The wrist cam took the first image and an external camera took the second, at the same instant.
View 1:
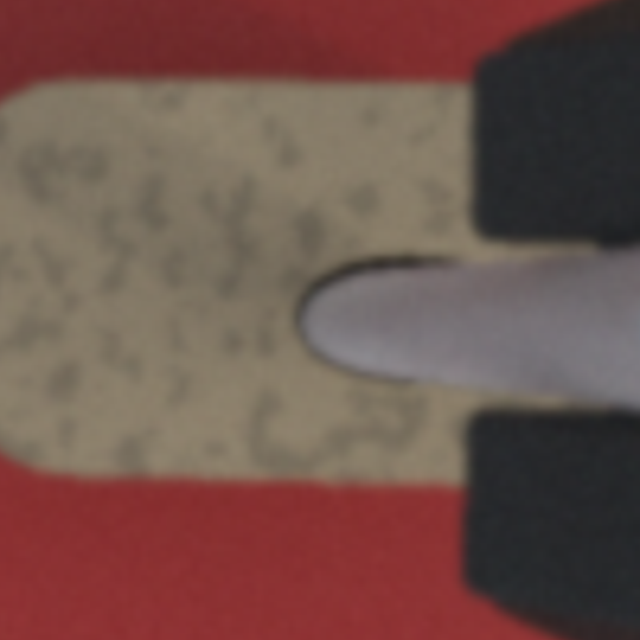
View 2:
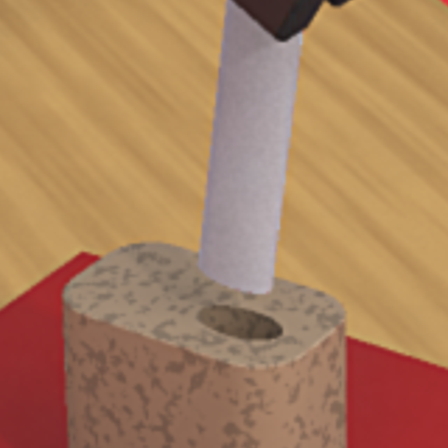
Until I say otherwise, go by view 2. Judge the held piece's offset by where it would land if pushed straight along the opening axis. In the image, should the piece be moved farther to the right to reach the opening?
Yes
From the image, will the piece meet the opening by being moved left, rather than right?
No
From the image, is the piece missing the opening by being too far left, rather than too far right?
Yes
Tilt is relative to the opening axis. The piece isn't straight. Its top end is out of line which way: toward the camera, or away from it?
toward
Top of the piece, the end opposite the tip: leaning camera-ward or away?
Camera-ward
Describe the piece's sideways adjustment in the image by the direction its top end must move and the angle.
Left, 6°
